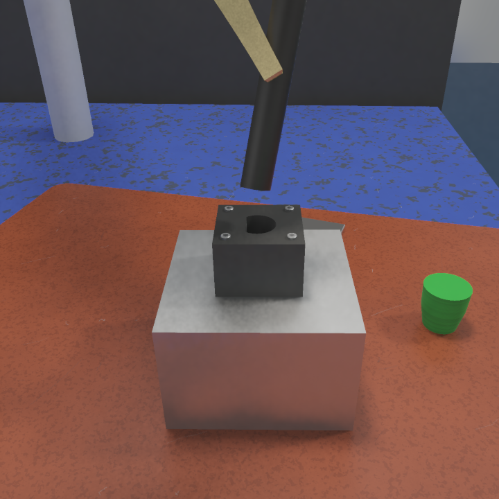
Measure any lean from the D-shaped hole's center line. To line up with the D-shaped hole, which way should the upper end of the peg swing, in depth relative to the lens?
Toward the lens
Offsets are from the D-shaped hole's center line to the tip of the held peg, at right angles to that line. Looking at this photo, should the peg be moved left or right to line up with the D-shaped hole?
It should be moved right.
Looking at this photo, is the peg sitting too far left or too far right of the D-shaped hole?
It's sitting too far left.
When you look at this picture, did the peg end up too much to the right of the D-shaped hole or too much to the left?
left
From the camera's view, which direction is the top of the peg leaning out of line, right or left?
Right
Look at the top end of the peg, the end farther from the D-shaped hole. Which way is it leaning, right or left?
Right
